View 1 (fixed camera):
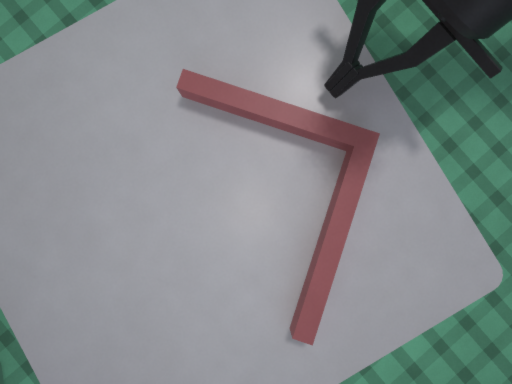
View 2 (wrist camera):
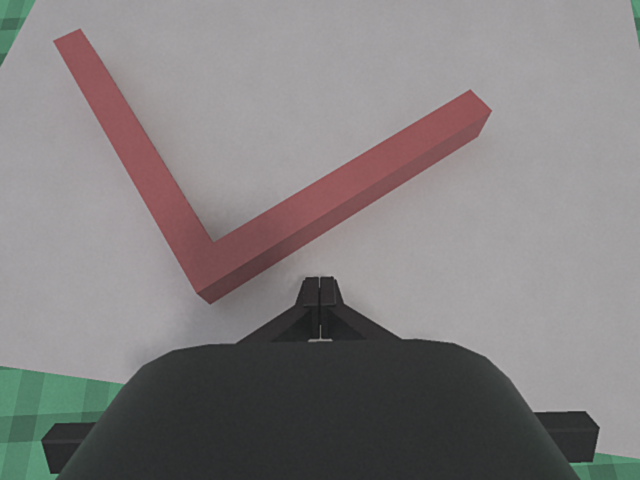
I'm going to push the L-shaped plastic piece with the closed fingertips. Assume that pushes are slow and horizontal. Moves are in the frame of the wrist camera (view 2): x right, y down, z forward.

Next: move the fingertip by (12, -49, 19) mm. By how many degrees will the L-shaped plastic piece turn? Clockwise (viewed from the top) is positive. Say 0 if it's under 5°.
-13

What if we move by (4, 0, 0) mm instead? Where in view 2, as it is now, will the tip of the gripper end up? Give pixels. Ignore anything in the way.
(330, 292)

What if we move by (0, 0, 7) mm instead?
(320, 290)

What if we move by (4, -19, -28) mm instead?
(330, 245)
